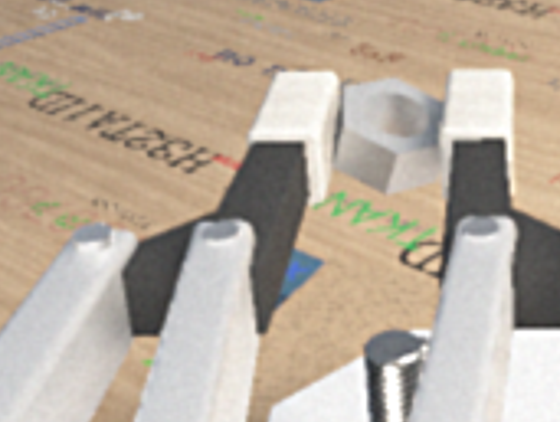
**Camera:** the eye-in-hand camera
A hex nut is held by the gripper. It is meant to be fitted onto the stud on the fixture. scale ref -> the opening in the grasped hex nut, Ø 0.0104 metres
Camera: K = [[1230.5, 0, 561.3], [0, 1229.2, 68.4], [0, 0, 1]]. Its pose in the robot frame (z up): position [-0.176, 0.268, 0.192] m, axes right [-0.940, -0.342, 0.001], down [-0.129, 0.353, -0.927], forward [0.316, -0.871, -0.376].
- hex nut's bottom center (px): [383, 156]
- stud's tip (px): [392, 345]
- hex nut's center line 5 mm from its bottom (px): [391, 131]
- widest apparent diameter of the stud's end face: 59 px
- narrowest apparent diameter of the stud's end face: 34 px
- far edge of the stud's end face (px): [391, 328]
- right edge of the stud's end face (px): [422, 342]
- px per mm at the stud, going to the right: 6.2
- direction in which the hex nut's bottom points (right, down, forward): [-0.30, 0.78, 0.54]
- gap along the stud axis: 33.1 mm
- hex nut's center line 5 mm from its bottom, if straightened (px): [382, 126]
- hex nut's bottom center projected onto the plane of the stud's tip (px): [394, 335]
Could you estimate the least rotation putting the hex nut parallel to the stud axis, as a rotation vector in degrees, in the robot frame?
[6, 21, 0]
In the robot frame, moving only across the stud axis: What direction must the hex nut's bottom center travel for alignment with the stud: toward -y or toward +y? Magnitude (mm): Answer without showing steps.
+y, 2.4 mm
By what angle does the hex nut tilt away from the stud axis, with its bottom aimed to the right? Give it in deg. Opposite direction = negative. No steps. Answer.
-15
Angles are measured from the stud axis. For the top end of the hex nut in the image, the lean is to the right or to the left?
right
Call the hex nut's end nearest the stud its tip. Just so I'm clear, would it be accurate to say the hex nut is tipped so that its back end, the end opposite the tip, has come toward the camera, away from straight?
Yes
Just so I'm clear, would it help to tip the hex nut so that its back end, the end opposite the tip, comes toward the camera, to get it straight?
No
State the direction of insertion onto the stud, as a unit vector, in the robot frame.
[0.00, 0.00, -1.00]
